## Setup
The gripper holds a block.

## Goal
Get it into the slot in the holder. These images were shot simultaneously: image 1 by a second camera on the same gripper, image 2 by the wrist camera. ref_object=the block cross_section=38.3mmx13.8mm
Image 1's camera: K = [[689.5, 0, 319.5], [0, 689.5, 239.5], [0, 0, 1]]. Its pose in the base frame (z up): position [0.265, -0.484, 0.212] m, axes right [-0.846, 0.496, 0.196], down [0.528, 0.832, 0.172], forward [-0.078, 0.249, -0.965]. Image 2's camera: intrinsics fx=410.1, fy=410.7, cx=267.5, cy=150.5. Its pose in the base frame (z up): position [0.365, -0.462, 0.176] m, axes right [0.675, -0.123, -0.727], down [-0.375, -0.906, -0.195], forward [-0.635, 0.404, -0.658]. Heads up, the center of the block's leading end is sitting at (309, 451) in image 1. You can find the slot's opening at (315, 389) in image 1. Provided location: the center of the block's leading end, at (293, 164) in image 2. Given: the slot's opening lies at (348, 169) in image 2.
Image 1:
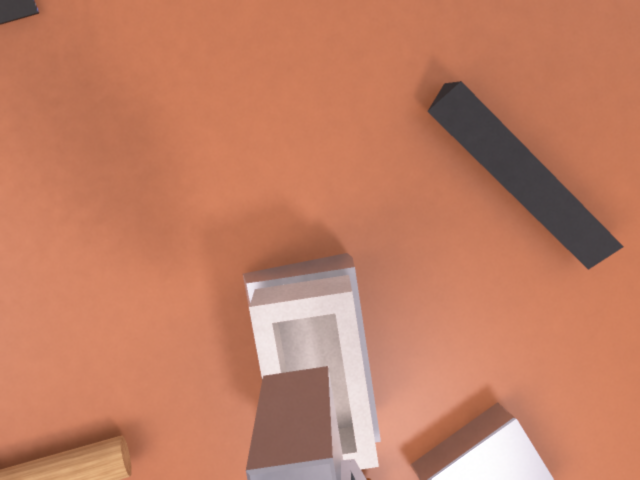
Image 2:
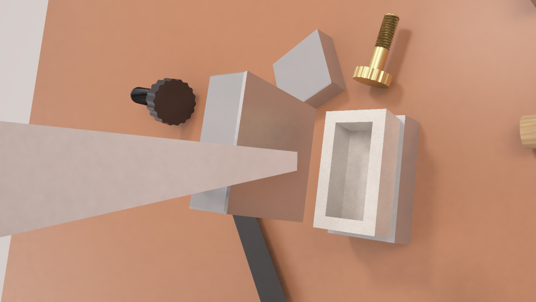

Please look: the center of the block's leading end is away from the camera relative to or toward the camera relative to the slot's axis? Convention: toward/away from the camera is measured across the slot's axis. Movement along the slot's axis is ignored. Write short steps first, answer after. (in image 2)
Image 2: leading end at (293, 164), slot at (348, 169)
Image 1: leading end at (309, 451), slot at (315, 389)
Let g be the gap along the axis, d the offset away from image 2's camera, and s the offset downward in image 2
s ≈ 4.9 mm
In image 2 it looks 18.2 mm out along the axis: 0.45 g + 0.89 d - 0.03 s = 18.2
In image 1 it looks -1.3 mm across the axis (right is positive): 1.0 d + 0.1 s = -1.3
Solving: g = 44.3 mm, d = -1.8 mm
=> toward
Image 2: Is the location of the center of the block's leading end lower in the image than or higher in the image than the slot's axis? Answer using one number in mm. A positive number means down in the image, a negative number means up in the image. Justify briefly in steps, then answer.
Leading end at (293, 164), slot at (348, 169)
Gap along the axis ≈ 44.2 mm
Pushed straight in, it lands at (348, 181)
Its miss has a component of 11.5 px down in the image
Scale that way ≈ 2.33 px/mm
Offset = 11.5 / 2.33 = 4.9 mm
=> 4.9
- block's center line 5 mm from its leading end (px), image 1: (309, 463)
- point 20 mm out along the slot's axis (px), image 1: (315, 421)
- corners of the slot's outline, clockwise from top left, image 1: (271, 322), (335, 313), (357, 452), (296, 461)
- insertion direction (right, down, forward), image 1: [-0.01, -0.20, 0.98]
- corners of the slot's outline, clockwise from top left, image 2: (335, 122), (372, 121), (363, 221), (325, 216)
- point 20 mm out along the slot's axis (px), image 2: (326, 161)
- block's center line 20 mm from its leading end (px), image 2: (258, 153)
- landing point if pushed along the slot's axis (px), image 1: (310, 372)
